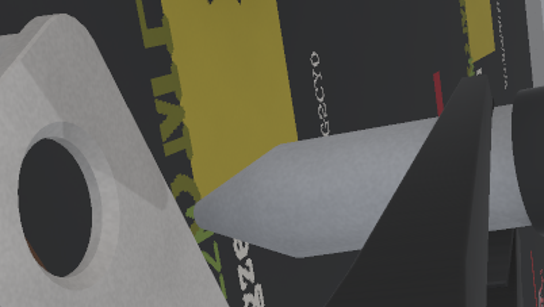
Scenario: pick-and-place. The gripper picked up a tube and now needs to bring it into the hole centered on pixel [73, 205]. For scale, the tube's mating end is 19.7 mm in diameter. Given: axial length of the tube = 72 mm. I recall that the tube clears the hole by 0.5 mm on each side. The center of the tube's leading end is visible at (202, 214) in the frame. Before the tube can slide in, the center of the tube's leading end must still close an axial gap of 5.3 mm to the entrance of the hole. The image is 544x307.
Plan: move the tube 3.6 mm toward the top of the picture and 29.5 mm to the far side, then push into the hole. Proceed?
Not yet. That move goes the wrong way. Swing the tube's tail end 3° toward the bottom of the picture and 7° to the far side, pivoting on its tip. Shift the tube 3.6 mm toward the top of the picture and 29.5 mm to the near side. Then push it straight in.
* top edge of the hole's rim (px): (64, 135)
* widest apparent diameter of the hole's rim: 142 px
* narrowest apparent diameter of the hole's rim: 83 px
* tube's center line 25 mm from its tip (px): (331, 194)
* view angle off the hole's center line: 58°
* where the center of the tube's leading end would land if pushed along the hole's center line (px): (173, 217)
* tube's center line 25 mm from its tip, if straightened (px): (339, 200)
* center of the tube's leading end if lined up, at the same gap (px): (106, 202)
